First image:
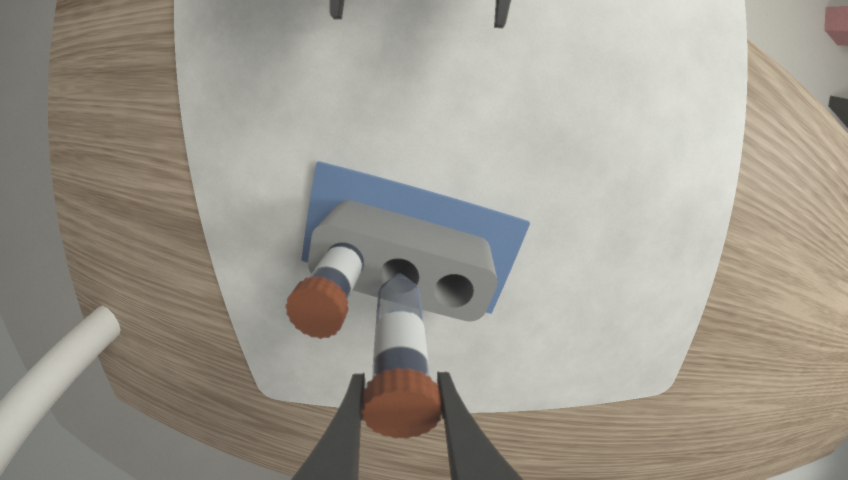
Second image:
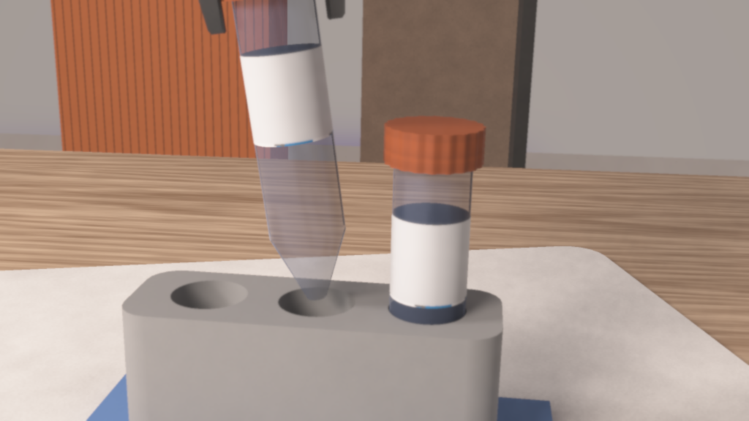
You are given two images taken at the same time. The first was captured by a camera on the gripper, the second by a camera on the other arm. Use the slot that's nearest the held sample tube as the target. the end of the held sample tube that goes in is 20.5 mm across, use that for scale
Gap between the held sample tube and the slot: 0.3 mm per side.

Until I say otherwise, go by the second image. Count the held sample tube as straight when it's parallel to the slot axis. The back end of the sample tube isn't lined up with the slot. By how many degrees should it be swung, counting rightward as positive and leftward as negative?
+8°

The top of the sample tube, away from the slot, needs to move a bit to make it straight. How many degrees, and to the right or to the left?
8° to the right

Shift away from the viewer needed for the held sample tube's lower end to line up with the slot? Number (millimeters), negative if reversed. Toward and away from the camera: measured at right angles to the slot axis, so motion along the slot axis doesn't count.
0.0

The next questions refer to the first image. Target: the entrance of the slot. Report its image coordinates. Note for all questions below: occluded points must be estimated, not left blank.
(399, 276)

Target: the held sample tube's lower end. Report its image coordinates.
(398, 277)

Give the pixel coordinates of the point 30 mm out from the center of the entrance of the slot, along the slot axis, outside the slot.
(390, 307)

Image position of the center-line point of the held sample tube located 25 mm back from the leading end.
(399, 304)

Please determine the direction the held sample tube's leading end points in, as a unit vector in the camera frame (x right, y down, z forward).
[-0.07, -0.41, 0.91]

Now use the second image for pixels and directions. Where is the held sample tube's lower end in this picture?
(317, 296)

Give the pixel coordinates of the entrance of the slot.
(316, 301)

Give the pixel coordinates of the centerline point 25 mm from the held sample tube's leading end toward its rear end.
(304, 209)

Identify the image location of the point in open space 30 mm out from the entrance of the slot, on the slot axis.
(317, 196)

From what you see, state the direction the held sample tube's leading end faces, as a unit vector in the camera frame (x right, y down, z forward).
[0.12, 0.95, 0.29]

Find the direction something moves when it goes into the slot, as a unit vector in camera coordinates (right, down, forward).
[-0.02, 0.96, 0.29]

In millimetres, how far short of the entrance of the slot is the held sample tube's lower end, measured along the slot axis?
1.5 mm

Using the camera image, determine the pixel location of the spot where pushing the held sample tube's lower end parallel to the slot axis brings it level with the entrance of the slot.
(317, 301)

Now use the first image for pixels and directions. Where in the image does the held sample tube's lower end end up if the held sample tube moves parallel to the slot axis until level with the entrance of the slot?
(399, 276)

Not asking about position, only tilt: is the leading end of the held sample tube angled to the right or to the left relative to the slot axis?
Left

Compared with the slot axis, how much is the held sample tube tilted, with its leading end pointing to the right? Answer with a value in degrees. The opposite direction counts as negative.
-8
